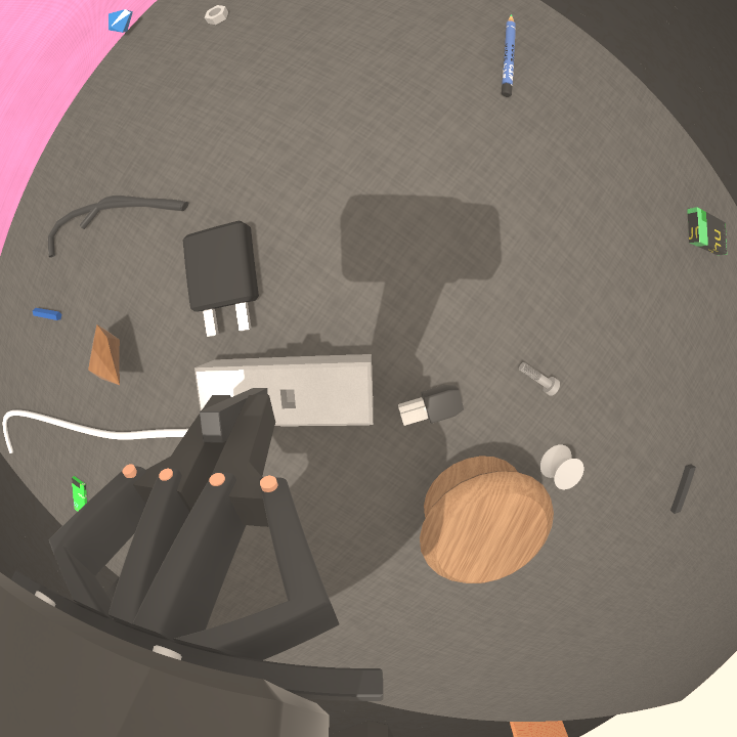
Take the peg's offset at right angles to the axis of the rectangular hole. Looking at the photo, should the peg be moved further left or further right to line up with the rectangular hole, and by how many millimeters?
Further right, 5.1 mm
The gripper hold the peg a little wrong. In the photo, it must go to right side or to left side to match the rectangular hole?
Right side
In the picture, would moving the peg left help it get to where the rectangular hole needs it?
No
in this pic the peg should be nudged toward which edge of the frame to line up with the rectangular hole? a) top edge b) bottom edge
b
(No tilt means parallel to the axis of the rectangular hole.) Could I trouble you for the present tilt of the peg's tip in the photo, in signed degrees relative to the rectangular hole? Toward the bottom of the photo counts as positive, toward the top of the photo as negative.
+6°
